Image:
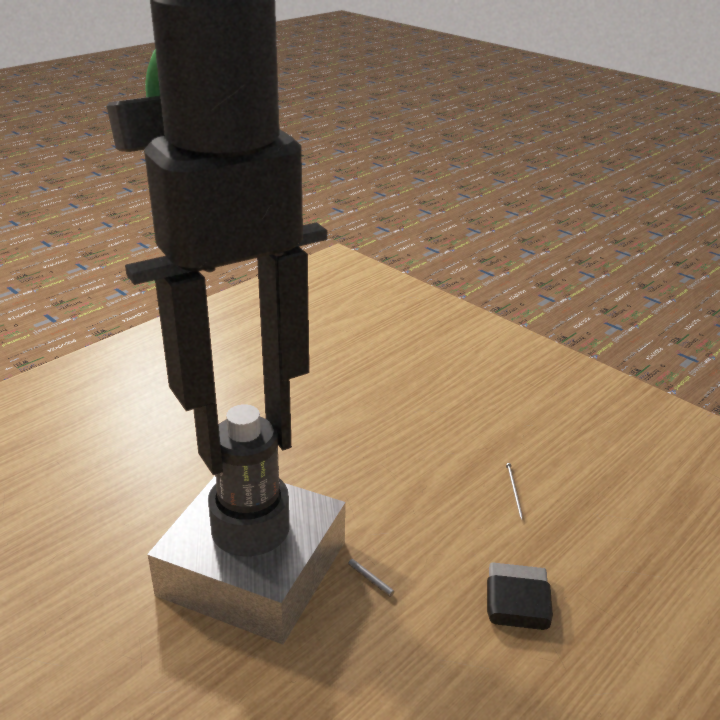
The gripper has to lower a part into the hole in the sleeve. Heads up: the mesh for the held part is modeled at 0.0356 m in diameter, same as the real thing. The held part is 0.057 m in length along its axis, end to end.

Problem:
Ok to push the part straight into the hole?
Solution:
Yes. It's lined up and straight, so push it straight in.
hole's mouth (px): [248, 496]
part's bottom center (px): [248, 493]
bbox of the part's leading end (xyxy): [221, 475, 276, 512]
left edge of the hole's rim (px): [215, 499]
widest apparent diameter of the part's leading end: 55 px
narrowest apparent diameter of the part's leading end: 37 px
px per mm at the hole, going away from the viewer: 1.2
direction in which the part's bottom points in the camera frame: [-0.02, 0.83, 0.55]
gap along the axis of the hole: 1.9 mm
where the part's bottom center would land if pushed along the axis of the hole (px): [248, 496]
